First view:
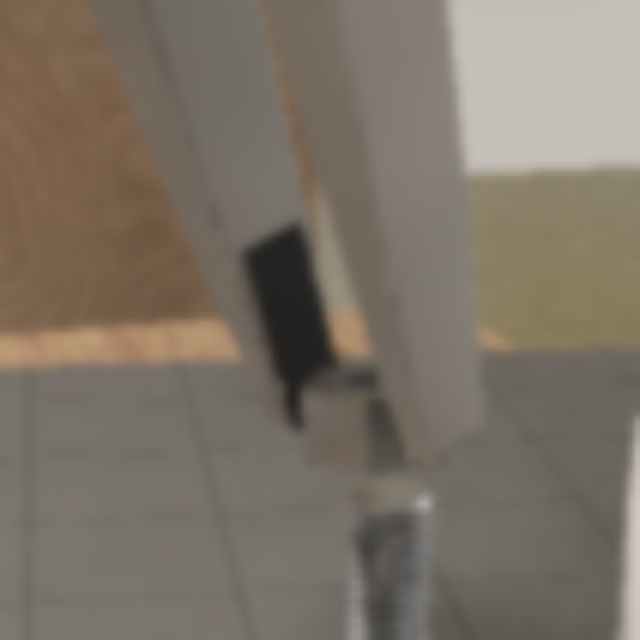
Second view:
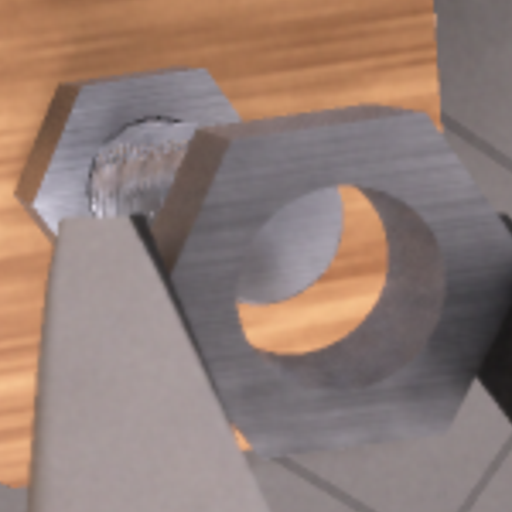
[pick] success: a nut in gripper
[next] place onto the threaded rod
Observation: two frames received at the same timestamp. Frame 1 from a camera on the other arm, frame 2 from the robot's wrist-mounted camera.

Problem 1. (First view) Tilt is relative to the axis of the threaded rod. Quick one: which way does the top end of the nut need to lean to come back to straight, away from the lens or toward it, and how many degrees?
Toward the lens, 4°

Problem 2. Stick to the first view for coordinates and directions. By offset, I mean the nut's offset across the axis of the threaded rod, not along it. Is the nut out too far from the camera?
No

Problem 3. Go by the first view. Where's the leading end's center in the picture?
[382, 451]

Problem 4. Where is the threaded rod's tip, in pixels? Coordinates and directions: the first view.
[391, 493]

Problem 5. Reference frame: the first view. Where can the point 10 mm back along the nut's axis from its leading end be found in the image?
[379, 398]

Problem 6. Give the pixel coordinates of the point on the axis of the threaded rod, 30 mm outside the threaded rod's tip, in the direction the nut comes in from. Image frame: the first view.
[396, 337]

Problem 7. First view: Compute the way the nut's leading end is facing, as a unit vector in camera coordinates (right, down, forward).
[0.05, 0.94, 0.34]

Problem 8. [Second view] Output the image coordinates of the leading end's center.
[294, 262]

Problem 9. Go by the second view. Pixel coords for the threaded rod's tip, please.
[265, 224]

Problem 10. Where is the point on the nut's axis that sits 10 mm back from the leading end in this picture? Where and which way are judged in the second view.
[328, 282]

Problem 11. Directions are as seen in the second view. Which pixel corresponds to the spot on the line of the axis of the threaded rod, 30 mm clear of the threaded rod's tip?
[408, 274]

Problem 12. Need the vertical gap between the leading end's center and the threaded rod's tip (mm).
8.7 mm

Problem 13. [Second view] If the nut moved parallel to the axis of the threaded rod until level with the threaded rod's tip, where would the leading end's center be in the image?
[260, 249]

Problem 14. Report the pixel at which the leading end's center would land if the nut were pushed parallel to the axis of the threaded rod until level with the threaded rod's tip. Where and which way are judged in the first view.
[381, 495]

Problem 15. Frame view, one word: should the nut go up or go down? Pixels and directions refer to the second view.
up

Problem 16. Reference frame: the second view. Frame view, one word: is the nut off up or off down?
down

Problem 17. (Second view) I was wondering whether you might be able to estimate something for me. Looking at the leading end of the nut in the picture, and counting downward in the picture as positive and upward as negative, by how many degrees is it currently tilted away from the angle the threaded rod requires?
-3°

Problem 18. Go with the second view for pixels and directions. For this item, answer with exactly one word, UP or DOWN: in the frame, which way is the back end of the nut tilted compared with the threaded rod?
DOWN
